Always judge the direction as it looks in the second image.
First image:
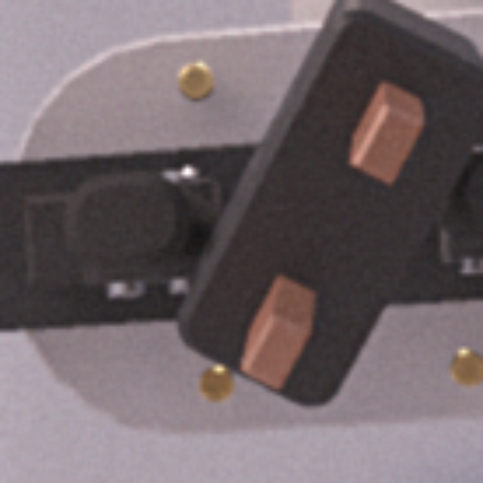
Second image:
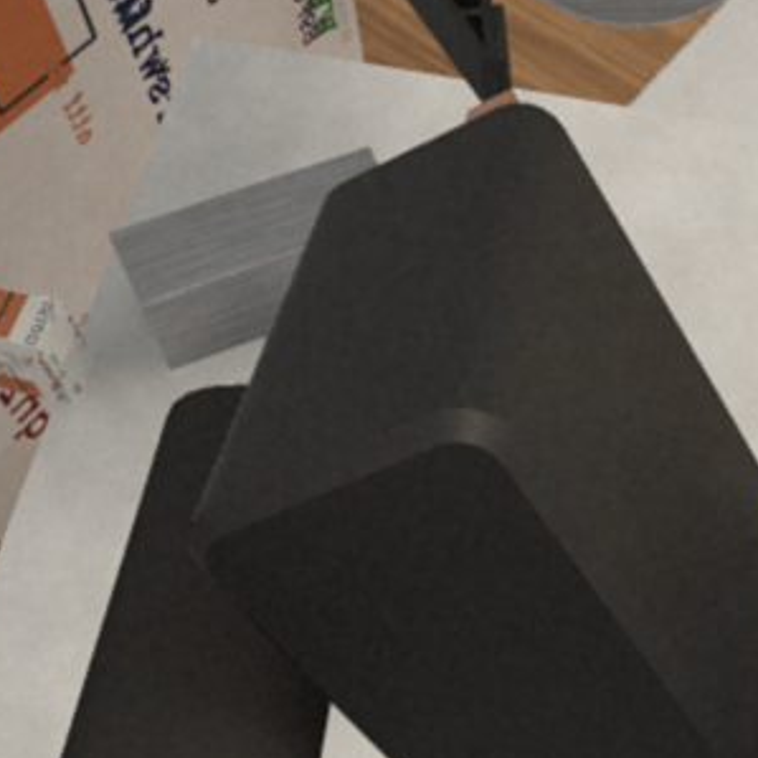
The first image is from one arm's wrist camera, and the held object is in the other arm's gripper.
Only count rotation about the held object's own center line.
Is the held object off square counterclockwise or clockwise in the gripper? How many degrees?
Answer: 32° counterclockwise
